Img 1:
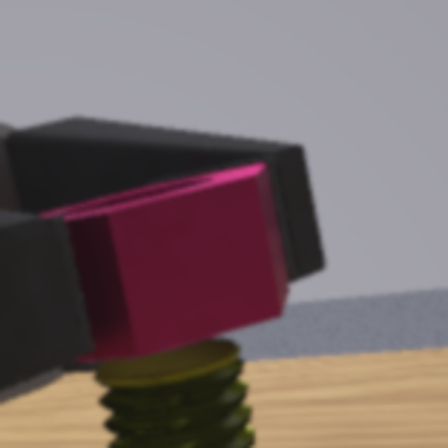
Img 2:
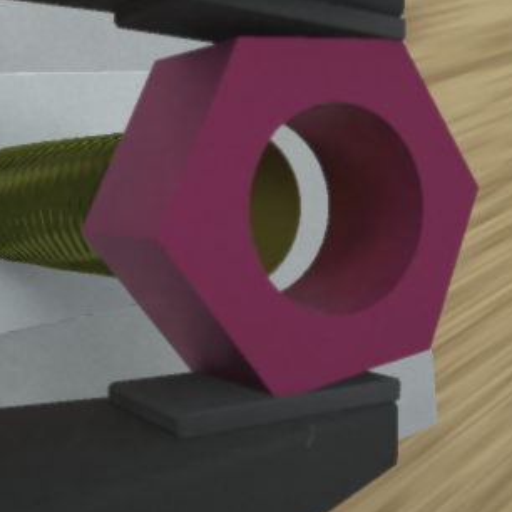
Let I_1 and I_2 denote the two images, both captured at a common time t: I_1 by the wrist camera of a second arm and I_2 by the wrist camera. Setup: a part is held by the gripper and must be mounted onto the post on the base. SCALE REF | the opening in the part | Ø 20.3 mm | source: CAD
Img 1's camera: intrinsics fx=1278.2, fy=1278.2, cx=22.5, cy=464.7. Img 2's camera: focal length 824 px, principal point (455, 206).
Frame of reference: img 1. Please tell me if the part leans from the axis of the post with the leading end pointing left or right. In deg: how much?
1.7° right
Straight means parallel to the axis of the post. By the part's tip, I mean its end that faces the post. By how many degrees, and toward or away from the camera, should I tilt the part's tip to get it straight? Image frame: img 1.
1.8 degrees, away from the camera.
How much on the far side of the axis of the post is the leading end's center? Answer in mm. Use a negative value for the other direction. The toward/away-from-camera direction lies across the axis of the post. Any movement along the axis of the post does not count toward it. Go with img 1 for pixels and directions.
0.0
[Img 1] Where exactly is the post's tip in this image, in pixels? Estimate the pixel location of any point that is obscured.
(166, 355)
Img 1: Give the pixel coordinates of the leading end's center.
(161, 328)
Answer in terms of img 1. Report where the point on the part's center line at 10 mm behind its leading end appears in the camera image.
(145, 252)
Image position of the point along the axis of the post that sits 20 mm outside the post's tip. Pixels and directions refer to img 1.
(138, 201)
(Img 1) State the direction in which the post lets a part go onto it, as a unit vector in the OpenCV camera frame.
[0.20, 0.94, 0.26]
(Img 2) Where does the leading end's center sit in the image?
(252, 207)
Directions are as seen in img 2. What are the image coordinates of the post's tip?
(234, 207)
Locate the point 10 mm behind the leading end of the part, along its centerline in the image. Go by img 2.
(302, 208)
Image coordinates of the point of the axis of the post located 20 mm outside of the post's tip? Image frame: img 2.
(346, 209)
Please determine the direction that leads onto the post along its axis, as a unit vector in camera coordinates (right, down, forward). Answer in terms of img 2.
[-0.72, -0.01, 0.69]
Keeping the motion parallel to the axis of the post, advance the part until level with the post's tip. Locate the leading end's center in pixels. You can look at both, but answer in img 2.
(234, 207)
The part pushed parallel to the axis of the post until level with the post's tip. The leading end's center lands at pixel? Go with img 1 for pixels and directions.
(166, 355)
